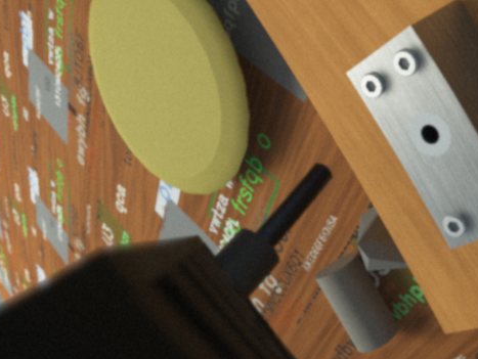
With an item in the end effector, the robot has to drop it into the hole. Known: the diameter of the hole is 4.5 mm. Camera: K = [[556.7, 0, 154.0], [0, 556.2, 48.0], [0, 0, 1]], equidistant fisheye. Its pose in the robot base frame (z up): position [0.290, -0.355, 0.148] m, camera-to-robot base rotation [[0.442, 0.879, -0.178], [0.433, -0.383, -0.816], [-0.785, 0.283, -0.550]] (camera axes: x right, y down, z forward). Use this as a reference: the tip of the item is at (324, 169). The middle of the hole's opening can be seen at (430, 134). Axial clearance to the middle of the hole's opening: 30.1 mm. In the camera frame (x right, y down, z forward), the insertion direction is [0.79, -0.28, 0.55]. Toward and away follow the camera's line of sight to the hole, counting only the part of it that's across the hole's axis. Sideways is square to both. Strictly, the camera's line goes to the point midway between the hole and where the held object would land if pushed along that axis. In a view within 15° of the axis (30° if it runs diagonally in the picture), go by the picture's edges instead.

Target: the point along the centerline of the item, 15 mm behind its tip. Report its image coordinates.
(271, 232)

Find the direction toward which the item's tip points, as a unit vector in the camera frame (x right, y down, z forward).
[0.69, -0.57, 0.43]

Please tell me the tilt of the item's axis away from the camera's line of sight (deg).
60.6

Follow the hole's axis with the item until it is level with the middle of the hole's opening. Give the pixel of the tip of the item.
(409, 105)

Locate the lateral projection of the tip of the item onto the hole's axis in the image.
(349, 204)

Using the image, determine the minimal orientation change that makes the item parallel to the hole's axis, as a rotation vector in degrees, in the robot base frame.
[-10, -16, 0]

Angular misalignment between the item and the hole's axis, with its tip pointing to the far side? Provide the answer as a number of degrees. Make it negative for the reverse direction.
-13.7

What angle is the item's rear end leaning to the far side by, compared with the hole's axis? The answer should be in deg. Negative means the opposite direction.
13.7

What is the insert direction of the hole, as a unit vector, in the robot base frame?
[0.00, 0.00, -1.00]

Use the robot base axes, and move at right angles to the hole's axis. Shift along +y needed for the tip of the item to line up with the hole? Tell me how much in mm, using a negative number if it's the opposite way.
1.6

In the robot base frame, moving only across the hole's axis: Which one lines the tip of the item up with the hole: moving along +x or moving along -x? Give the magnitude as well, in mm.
7.2 mm +x

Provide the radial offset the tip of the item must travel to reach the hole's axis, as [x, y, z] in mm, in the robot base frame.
[7.2, 1.6, 0.0]

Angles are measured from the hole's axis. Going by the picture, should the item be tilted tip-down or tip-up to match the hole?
tip-down

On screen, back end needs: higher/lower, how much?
Higher, 12.7°
